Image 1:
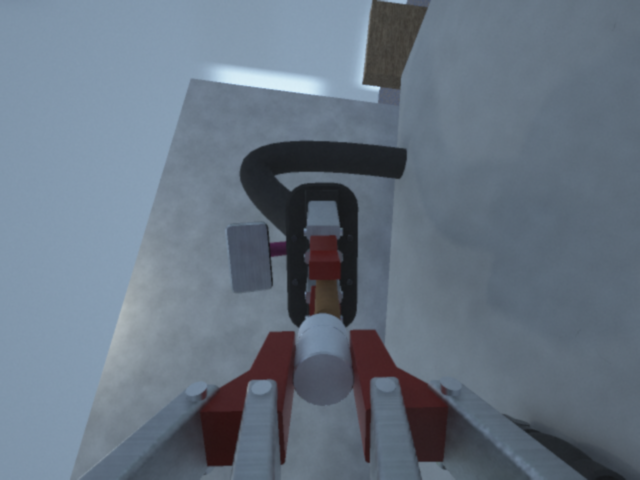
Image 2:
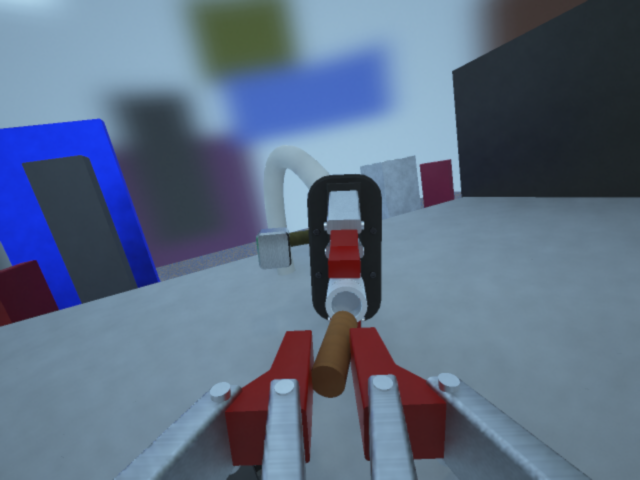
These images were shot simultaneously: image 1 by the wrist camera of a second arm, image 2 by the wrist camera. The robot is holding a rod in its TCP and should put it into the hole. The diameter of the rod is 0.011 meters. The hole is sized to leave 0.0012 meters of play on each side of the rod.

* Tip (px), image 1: (327, 319)
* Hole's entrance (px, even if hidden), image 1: (322, 335)
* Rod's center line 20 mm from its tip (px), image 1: (326, 294)
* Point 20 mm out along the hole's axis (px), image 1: (321, 311)
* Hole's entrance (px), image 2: (346, 305)
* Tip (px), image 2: (343, 322)
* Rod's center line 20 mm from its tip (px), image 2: (335, 353)
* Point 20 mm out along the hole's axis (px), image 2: (346, 330)
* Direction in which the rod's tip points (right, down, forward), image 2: [0.23, -0.23, 0.94]
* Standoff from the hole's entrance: 1.1 cm
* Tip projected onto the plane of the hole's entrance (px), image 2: (344, 310)
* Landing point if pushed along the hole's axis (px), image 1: (328, 333)

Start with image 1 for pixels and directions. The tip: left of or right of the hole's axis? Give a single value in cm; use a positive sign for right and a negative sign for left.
+0.2

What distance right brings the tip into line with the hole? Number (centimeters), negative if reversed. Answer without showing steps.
-0.2

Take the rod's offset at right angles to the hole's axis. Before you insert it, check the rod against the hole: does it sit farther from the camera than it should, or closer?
Closer

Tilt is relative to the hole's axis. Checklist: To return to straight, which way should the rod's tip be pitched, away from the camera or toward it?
The tip should be pitched 8° toward the camera.

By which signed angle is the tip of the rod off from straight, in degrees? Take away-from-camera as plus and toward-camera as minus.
+8°

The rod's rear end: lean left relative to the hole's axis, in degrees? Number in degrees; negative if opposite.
-1
